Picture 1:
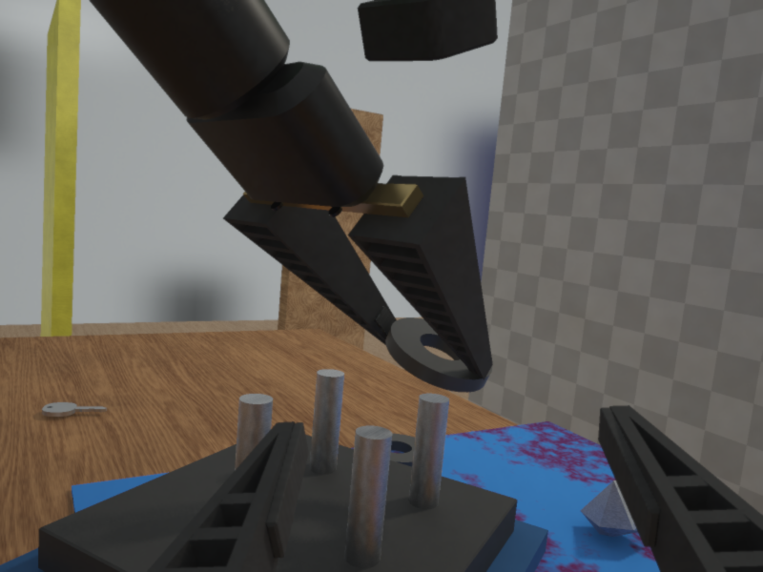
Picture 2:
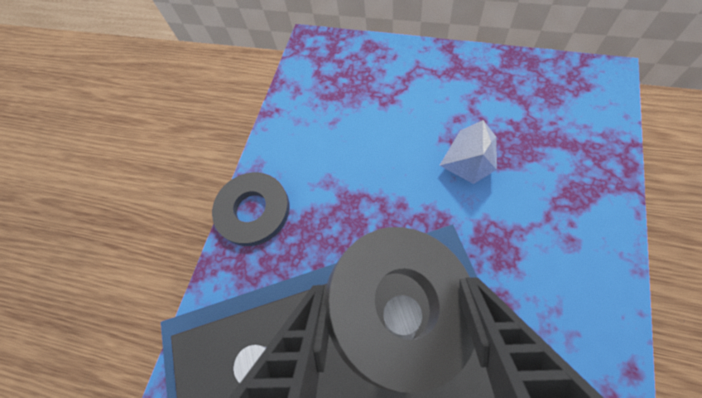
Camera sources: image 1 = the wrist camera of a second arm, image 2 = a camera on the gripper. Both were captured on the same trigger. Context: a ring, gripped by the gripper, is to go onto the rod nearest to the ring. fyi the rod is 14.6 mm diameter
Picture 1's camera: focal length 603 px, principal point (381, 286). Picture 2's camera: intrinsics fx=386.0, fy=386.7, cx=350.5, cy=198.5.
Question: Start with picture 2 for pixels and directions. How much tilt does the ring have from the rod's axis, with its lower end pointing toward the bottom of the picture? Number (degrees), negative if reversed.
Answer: 0
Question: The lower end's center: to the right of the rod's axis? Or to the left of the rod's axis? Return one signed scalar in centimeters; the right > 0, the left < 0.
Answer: -0.16
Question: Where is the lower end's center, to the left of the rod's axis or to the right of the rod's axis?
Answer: left
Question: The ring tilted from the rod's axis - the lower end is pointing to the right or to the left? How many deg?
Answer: left, 22 degrees
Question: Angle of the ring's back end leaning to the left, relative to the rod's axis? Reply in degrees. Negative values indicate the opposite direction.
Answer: -22
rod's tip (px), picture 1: (434, 398)
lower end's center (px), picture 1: (436, 359)
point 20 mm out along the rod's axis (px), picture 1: (438, 357)
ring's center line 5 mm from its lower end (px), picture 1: (439, 350)
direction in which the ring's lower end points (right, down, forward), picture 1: [-0.34, 0.87, 0.36]
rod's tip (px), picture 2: (402, 314)
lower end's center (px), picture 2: (399, 306)
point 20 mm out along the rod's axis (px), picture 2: (403, 306)
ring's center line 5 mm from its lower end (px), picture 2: (404, 304)
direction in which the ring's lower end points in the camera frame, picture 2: [-0.27, 0.41, 0.87]
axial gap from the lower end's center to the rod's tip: 1.87 cm
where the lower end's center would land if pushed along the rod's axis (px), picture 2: (398, 314)
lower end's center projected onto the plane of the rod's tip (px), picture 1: (432, 397)
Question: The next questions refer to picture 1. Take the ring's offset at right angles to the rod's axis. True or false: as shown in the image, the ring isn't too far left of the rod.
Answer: False
